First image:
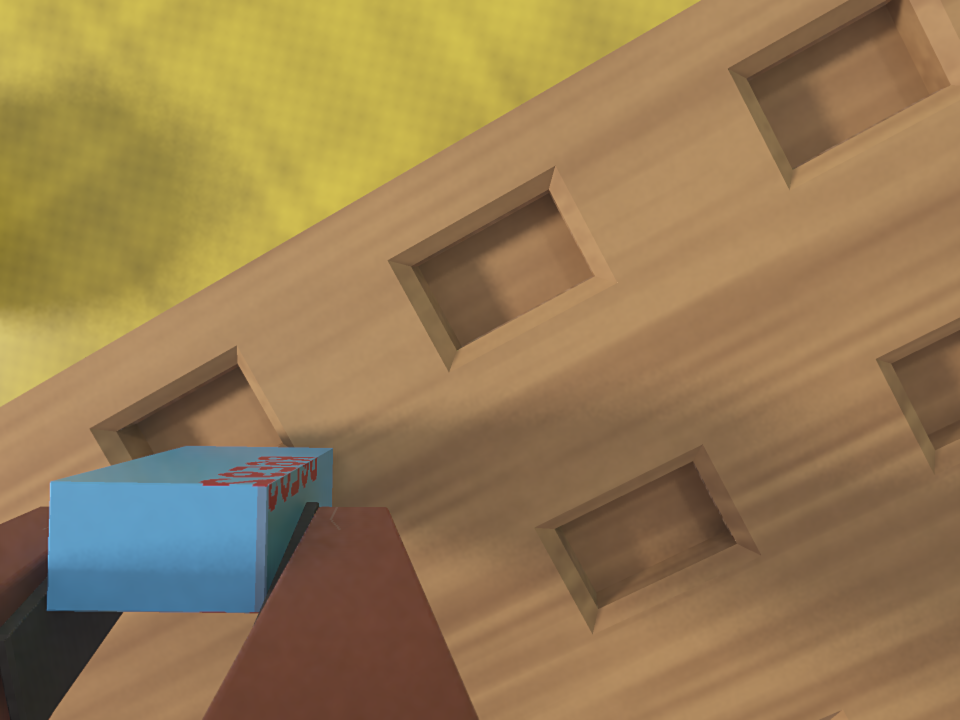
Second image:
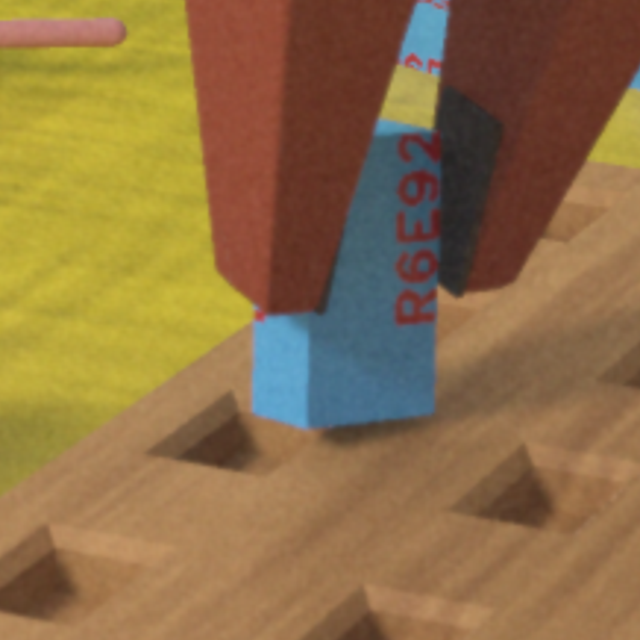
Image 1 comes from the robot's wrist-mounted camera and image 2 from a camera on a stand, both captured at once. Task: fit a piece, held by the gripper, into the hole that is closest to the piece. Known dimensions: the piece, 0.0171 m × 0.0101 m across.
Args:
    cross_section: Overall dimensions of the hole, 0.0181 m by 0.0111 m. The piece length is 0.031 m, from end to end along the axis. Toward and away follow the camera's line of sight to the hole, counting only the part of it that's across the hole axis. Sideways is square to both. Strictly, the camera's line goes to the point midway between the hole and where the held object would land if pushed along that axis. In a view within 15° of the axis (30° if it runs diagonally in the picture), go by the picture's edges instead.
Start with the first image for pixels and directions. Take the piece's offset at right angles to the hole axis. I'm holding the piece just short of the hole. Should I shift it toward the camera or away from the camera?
I should shift it away from the camera.

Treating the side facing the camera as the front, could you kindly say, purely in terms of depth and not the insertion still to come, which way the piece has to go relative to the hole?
Toward the back

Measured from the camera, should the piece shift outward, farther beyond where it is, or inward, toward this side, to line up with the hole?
Outward

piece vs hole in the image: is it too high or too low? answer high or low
low

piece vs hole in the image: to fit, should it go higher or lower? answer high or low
high

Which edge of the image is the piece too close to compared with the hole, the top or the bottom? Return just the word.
bottom

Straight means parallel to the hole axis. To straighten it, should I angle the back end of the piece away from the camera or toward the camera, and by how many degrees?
Away from the camera, 10 degrees

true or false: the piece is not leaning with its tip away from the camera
false

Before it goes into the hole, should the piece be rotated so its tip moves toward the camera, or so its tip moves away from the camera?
It should be rotated so its tip moves toward the camera.

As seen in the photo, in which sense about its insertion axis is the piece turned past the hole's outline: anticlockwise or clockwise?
clockwise

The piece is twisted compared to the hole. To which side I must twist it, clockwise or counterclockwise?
Counterclockwise

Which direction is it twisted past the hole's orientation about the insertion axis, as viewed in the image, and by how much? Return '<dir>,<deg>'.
clockwise,29

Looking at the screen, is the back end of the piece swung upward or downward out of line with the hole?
upward
